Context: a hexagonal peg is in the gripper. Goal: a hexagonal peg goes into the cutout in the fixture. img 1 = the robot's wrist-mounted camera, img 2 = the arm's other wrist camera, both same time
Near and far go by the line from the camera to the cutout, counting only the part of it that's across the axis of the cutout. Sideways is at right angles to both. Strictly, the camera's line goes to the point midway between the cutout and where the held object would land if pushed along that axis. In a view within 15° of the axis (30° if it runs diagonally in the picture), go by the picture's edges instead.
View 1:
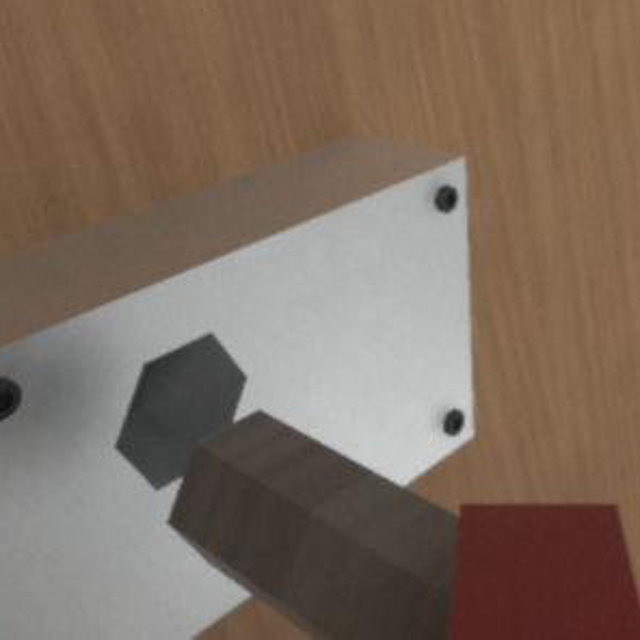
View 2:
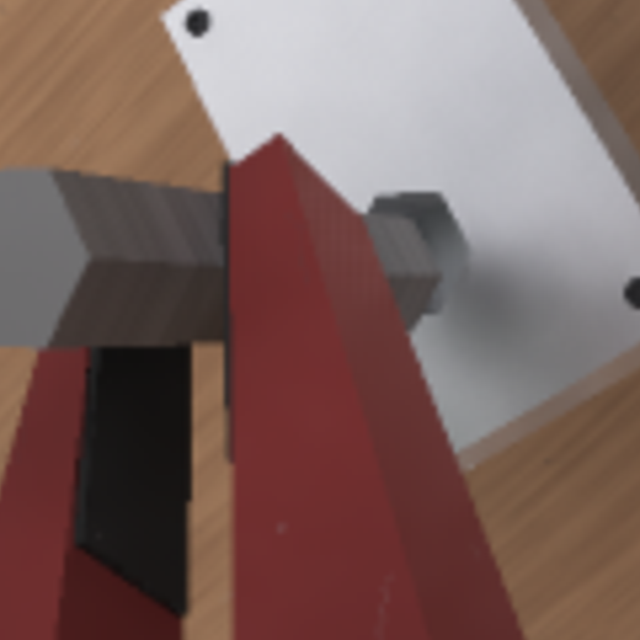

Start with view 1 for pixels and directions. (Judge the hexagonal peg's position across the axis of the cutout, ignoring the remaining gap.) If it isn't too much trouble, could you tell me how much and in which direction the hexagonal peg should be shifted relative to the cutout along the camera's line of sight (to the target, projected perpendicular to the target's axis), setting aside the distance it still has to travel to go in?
3.1 mm away from the camera
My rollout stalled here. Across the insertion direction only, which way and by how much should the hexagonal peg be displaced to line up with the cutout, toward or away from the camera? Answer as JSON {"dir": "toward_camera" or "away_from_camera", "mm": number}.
{"dir": "away_from_camera", "mm": 3.1}
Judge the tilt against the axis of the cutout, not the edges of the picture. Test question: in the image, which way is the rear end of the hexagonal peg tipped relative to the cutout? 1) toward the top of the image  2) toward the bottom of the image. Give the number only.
2
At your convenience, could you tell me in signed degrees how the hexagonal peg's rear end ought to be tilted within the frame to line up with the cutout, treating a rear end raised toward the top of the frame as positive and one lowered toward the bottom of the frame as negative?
+2°
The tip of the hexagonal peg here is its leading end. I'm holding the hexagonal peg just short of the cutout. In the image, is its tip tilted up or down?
Up
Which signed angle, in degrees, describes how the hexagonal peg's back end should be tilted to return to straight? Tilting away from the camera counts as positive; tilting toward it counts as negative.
+2°
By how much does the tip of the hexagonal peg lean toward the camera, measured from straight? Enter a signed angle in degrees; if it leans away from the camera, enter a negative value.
-2°
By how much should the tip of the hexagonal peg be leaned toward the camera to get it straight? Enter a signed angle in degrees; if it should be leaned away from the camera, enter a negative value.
2°
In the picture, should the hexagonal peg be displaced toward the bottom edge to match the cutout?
No
